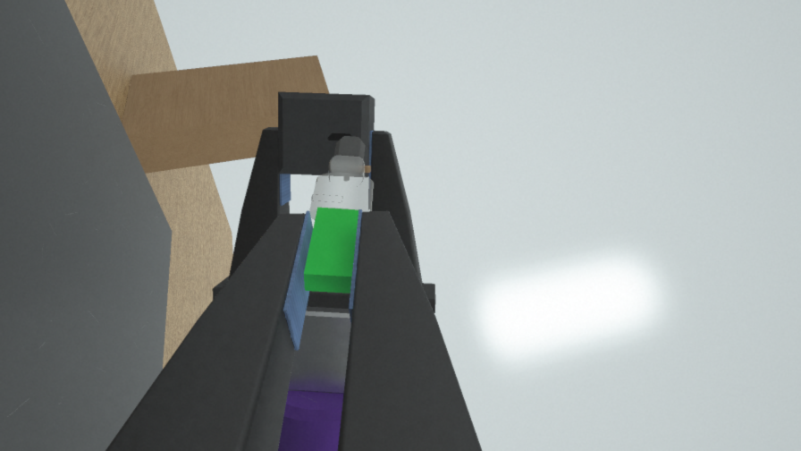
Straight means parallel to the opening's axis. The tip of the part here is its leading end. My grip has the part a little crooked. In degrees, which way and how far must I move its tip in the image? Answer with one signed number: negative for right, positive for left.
-3°

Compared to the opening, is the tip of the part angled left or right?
Left.

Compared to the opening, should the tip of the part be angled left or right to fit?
Right.

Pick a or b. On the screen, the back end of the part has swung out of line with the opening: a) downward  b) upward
a

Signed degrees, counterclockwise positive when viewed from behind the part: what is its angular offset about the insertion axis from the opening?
-4

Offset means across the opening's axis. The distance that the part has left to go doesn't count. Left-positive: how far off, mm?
-7.8 mm

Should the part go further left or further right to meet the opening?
left
